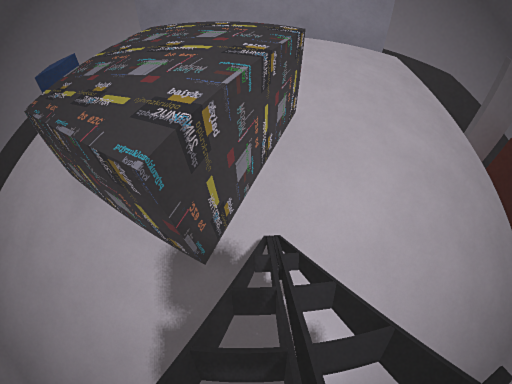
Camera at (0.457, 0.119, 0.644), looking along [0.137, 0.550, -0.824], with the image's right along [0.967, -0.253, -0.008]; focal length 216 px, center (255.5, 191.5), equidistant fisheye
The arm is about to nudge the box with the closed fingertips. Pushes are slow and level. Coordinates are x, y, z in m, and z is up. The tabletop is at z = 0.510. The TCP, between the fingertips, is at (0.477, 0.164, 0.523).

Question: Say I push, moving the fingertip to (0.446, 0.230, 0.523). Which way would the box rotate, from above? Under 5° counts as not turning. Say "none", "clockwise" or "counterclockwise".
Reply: none

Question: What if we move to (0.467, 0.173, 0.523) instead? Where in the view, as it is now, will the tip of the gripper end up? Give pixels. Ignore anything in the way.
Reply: (252, 230)

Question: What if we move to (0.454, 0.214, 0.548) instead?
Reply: (214, 158)
